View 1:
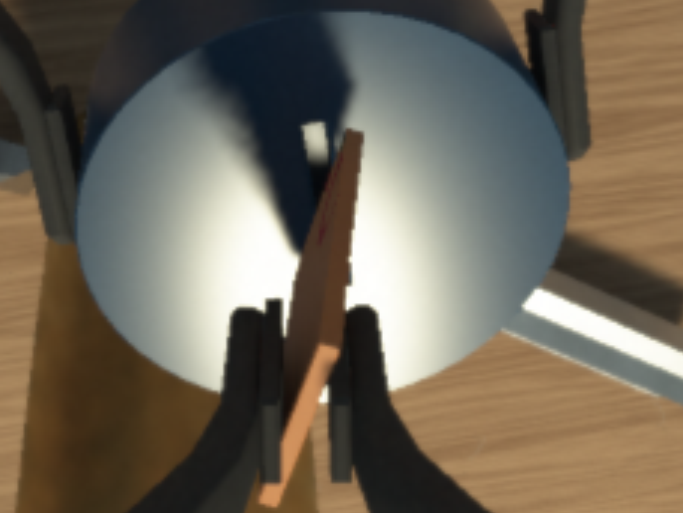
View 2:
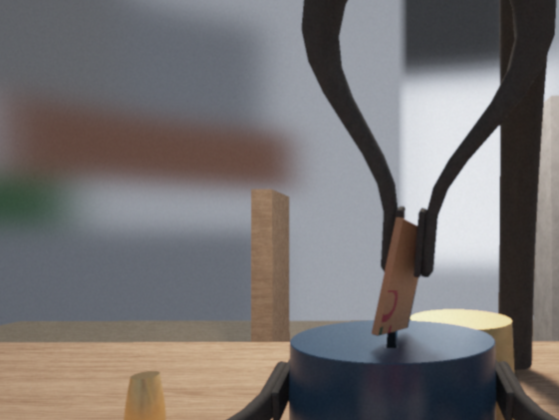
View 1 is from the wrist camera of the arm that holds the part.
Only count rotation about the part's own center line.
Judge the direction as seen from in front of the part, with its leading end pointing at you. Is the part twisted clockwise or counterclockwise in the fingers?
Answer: Counterclockwise
